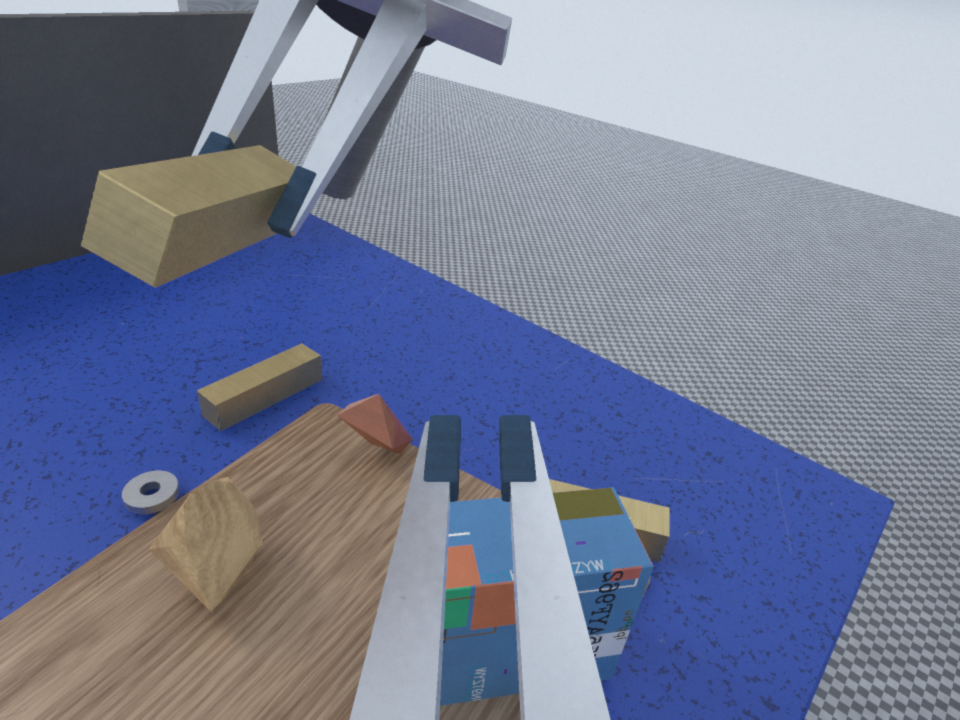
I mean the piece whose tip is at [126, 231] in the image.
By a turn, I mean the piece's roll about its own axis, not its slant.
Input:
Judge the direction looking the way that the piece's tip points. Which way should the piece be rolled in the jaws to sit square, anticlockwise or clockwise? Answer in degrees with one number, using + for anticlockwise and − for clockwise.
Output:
-9
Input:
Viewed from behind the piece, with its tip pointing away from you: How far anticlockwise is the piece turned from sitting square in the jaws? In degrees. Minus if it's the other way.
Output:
9
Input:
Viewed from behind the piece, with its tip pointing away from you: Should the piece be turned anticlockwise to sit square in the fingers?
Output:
no
